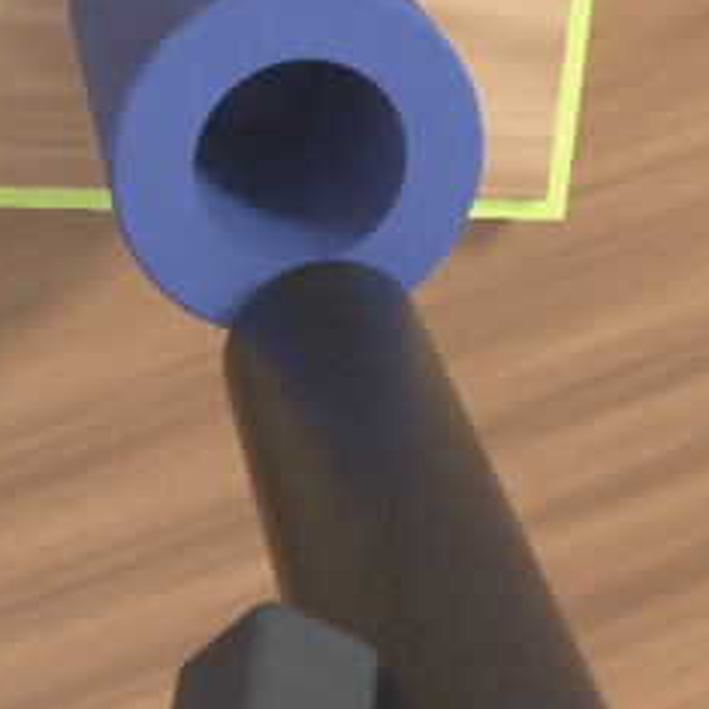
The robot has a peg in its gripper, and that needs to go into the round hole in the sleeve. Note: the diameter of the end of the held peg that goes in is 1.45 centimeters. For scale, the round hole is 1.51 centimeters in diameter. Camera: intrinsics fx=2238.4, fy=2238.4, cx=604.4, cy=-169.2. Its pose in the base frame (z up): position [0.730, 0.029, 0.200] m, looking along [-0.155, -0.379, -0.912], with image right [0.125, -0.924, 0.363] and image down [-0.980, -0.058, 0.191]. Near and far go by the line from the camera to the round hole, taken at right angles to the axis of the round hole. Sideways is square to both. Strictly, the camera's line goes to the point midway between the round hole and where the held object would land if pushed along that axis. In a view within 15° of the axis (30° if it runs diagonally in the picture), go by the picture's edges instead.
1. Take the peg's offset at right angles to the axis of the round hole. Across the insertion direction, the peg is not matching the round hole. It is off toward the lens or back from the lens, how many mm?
Back from the lens, 13.5 mm.

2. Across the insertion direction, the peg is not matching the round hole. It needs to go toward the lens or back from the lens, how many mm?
Toward the lens, 13.5 mm.

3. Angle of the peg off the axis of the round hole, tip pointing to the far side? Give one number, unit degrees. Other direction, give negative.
-1

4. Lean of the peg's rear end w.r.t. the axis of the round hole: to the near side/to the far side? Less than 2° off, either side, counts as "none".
none

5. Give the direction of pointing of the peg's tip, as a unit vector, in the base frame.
[0.02, -0.09, -1.00]

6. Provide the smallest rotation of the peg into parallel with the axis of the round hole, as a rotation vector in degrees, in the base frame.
[1, 1, 0]

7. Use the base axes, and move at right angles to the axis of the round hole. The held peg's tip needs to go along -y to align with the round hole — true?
no

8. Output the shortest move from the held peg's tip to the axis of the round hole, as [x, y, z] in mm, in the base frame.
[13.7, 2.9, -0.2]

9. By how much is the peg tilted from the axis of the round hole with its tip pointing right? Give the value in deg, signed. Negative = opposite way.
1

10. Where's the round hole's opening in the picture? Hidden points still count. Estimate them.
[301, 162]

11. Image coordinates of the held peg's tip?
[325, 356]

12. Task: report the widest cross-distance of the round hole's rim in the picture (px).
218 px

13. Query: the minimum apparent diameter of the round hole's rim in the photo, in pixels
199 px

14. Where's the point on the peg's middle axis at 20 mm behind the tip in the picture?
[375, 492]

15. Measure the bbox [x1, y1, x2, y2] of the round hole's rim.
[193, 59, 407, 263]

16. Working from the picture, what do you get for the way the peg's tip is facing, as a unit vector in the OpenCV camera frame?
[-0.27, -0.21, 0.94]

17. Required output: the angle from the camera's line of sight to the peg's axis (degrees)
27°

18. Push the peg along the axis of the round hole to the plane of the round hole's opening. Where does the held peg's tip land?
[322, 347]
